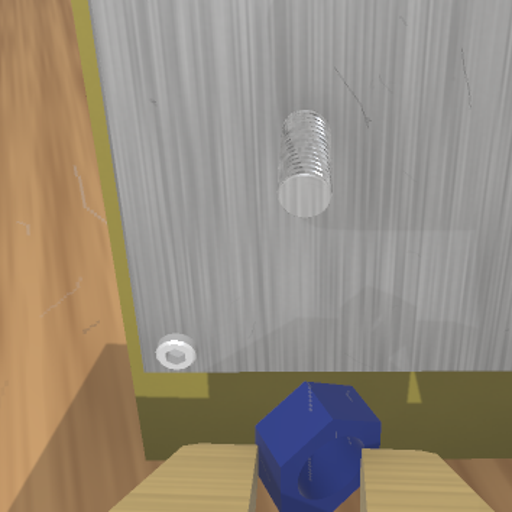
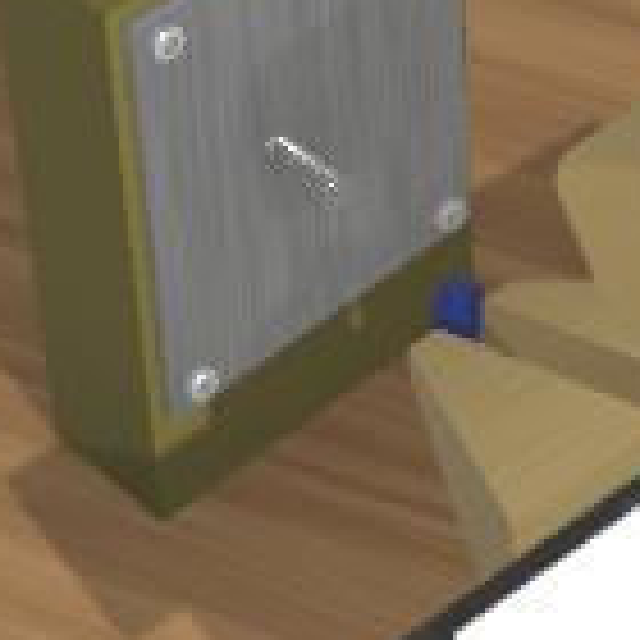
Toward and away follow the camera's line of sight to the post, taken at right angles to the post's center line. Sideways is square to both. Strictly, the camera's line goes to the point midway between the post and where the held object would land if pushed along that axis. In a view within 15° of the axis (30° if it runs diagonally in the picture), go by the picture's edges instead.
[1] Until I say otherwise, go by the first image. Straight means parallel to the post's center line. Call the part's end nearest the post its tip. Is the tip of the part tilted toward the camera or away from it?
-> away

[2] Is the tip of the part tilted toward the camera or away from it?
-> away

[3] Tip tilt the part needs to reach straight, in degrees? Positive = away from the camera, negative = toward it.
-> -5°

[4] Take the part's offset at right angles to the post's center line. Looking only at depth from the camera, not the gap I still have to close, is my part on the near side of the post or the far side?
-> It's on the far side.

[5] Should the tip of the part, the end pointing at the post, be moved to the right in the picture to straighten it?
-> Yes

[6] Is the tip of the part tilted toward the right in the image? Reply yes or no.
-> no
